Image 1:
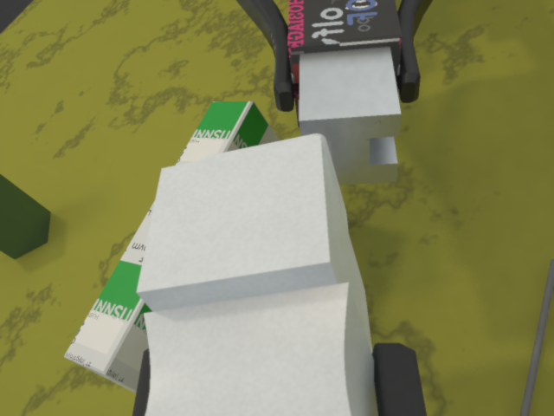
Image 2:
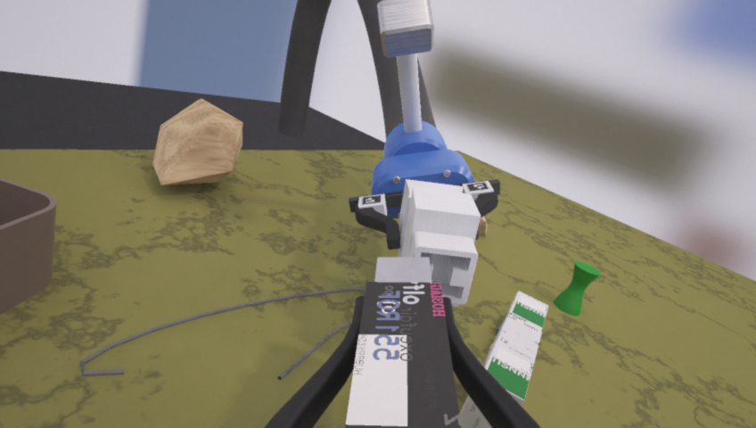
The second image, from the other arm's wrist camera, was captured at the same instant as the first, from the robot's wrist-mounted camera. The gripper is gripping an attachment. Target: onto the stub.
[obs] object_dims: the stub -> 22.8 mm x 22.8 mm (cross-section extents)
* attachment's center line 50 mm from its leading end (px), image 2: (431, 228)
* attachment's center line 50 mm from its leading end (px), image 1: (276, 392)
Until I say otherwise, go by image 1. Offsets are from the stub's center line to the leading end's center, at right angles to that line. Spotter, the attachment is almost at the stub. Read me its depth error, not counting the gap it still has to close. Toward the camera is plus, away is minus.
-3.6 mm
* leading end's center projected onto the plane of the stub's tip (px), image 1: (277, 164)
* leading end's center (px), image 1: (276, 188)
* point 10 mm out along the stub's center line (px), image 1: (352, 184)
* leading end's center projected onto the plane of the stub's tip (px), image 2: (443, 284)
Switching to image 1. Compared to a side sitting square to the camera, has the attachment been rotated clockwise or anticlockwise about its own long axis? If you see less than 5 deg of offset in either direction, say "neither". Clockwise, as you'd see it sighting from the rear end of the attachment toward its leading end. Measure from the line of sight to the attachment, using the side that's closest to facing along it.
anticlockwise
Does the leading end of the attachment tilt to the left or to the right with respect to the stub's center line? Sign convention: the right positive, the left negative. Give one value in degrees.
-1.8
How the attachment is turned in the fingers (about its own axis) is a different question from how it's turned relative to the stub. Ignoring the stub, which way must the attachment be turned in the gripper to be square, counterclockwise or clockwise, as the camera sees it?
It must be turned clockwise in the gripper.
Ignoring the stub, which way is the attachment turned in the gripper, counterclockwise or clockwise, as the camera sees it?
It's turned counterclockwise in the gripper.
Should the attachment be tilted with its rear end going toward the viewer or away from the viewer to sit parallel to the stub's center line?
away
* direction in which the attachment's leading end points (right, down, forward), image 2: [-0.02, 0.41, -0.91]
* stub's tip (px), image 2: (403, 279)
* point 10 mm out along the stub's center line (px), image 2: (403, 268)
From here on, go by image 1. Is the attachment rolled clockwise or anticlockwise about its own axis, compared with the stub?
anticlockwise
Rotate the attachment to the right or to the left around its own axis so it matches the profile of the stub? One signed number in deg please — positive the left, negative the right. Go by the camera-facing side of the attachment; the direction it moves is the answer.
-8.6
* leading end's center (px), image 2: (441, 276)
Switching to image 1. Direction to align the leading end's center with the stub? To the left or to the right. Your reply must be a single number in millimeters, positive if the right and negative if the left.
17.7
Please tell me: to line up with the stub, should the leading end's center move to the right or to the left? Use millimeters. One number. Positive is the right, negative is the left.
17.7
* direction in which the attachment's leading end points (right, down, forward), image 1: [0.00, -0.75, 0.66]
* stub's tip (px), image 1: (350, 153)
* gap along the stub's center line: 7.6 mm
